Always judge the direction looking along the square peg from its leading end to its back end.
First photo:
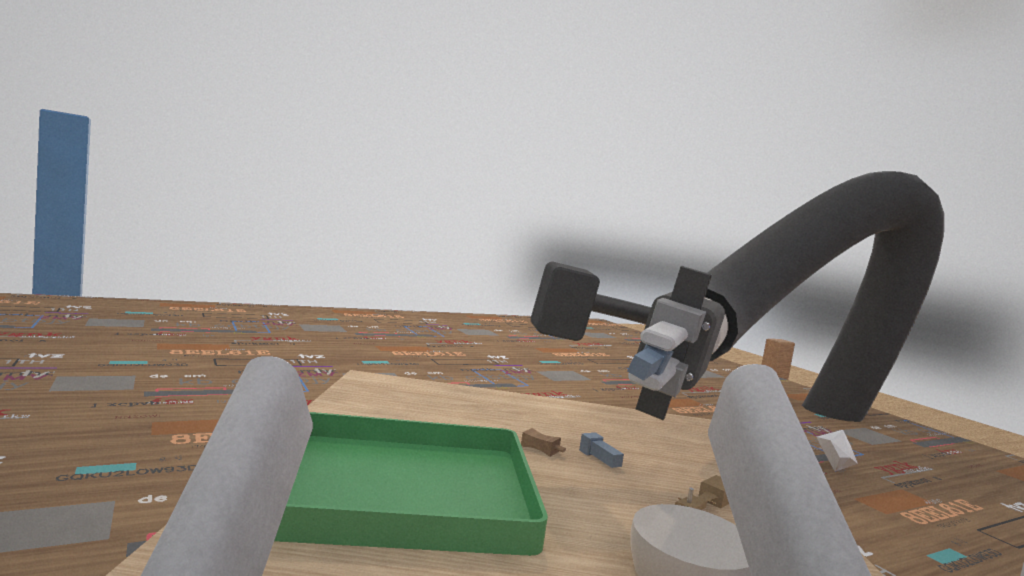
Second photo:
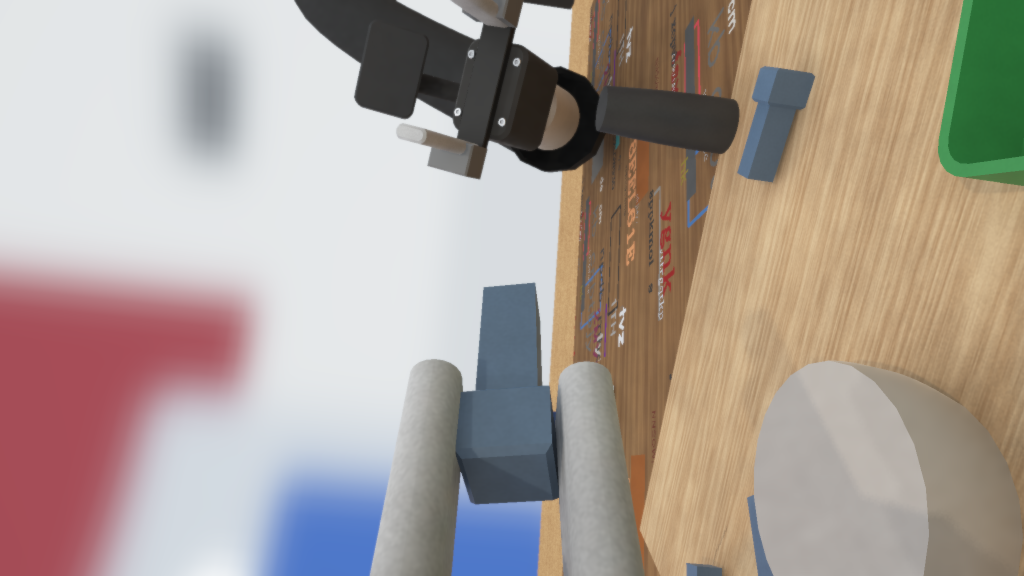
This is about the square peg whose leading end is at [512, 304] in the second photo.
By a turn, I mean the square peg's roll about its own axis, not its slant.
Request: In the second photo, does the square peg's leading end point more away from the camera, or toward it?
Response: away
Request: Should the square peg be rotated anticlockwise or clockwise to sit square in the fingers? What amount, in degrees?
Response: 8 degrees anticlockwise
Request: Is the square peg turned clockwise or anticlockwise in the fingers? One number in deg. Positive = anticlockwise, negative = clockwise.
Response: -8
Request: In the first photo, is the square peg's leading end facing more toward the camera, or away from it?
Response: toward
